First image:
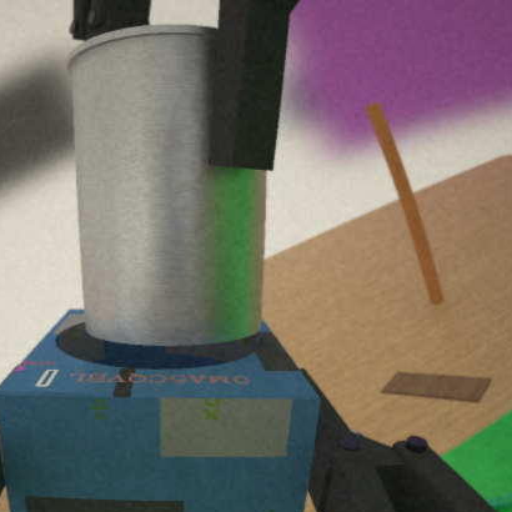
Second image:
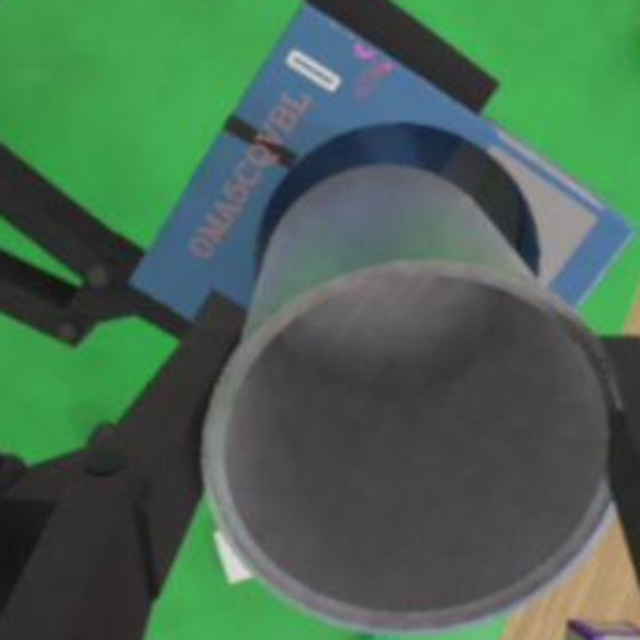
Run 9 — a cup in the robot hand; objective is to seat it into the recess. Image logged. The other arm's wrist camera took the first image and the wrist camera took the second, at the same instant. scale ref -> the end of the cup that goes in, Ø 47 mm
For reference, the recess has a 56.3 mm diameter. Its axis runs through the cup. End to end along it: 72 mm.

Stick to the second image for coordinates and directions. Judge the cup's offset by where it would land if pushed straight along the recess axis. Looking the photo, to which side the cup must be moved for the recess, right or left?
Right
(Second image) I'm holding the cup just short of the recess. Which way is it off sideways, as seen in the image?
Left.
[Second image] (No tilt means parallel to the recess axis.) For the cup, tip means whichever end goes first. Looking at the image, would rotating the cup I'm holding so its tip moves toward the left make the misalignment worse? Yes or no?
Yes
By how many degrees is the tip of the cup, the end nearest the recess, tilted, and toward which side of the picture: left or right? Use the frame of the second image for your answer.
3° to the left
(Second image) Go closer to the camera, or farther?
Closer.
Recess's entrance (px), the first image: (158,336)
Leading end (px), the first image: (173,324)
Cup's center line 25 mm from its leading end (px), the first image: (172,231)
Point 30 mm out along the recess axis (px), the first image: (159,225)
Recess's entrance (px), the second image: (398,264)
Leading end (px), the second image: (384,283)
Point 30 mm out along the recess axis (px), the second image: (403,318)
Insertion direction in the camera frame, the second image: [-0.03, -0.36, 0.93]
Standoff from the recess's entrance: 3.4 mm
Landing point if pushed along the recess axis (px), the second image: (383,278)
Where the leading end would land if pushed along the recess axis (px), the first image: (173,336)
